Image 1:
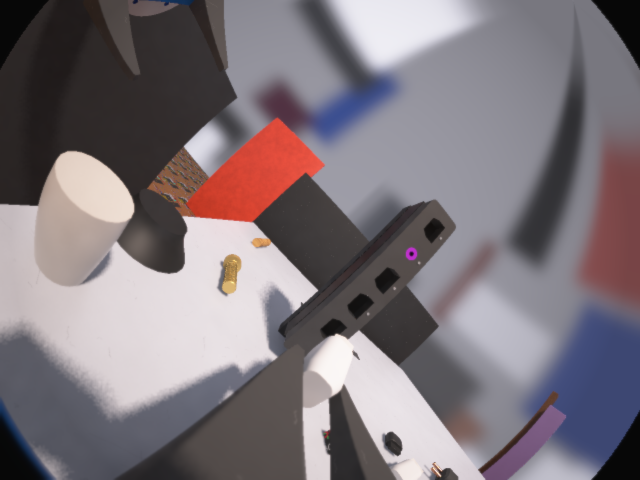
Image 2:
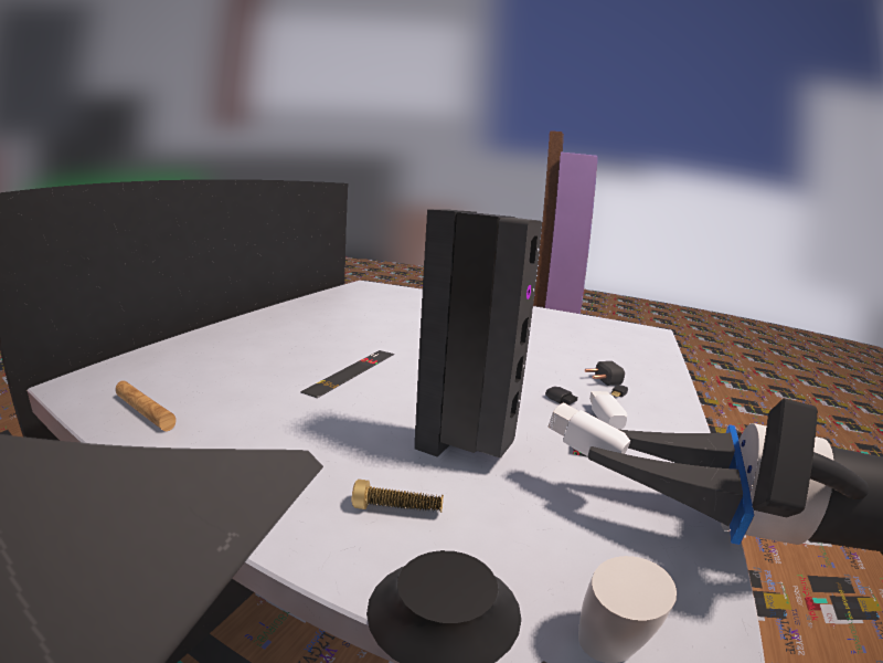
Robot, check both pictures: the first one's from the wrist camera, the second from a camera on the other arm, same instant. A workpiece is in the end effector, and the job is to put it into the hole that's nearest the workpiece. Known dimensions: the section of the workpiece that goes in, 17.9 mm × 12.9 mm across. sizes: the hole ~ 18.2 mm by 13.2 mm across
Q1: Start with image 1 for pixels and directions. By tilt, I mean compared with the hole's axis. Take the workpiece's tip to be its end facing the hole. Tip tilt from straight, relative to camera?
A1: 9° away from the camera.
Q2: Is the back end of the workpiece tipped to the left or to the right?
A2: left
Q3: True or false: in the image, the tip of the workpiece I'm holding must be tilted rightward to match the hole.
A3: False
